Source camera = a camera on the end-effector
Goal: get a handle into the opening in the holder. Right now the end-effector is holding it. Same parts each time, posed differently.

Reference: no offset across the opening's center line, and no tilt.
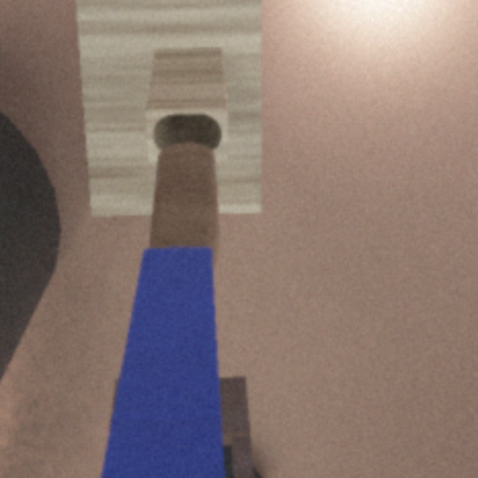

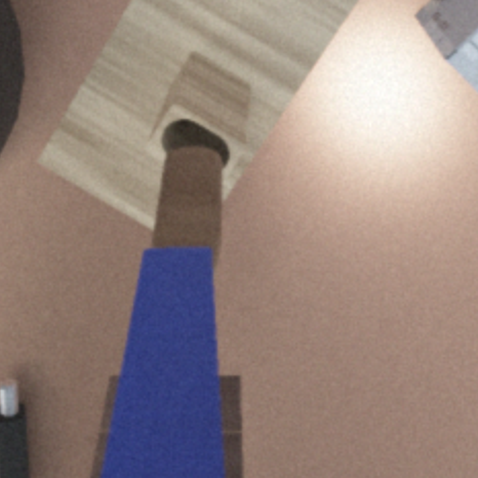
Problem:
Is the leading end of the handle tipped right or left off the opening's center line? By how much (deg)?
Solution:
4° left

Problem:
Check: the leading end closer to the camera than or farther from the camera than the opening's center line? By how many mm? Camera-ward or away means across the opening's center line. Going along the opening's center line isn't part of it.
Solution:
1.8 mm farther

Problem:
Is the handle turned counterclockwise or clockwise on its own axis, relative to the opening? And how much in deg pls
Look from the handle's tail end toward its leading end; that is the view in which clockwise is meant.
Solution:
32° counterclockwise

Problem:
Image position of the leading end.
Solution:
(193, 155)

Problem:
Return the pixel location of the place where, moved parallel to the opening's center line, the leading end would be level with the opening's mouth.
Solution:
(194, 154)

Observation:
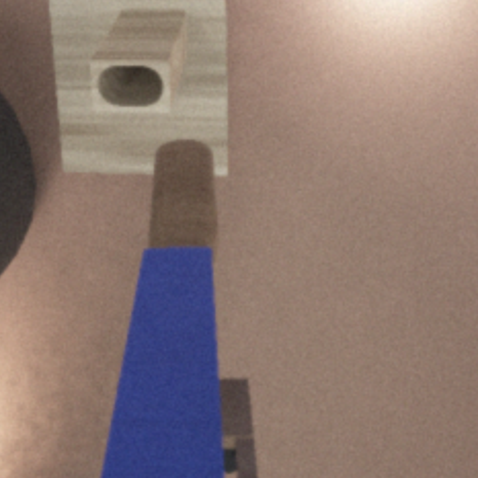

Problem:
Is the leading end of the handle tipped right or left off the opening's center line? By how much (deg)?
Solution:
6° left

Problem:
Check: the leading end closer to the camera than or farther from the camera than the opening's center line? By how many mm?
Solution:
3.0 mm farther

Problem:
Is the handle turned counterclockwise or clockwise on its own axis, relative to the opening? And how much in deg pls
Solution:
0°

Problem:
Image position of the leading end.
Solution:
(184, 148)

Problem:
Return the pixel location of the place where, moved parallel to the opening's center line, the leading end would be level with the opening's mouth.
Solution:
(191, 118)
